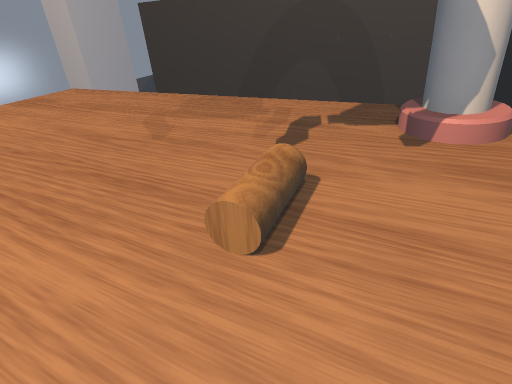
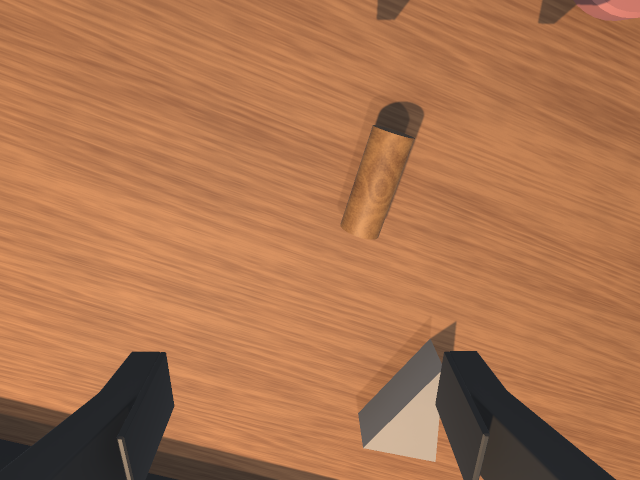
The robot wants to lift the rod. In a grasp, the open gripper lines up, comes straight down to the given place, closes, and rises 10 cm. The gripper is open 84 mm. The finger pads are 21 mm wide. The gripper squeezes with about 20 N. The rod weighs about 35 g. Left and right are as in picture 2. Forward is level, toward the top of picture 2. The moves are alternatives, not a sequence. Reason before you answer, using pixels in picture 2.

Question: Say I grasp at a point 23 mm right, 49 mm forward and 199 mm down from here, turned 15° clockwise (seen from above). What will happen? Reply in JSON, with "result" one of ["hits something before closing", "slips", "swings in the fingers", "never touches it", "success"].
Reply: Open fingertips: (281, 112) and (393, 144)
Their height above the table: 9 mm
Way in: a finger hits the rod at (404, 136).
Answer: {"result": "hits something before closing"}

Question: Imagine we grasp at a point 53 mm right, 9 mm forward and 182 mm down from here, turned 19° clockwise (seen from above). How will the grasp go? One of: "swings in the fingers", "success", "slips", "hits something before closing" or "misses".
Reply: Open fingertips: (326, 169) and (434, 207)
Their height above the table: 25 mm
Way in: clear.
The fingers overlap it by 6 mm from their tips.
They meet a corner or a slope.
That's too steep for friction to hold.
Answer: slips
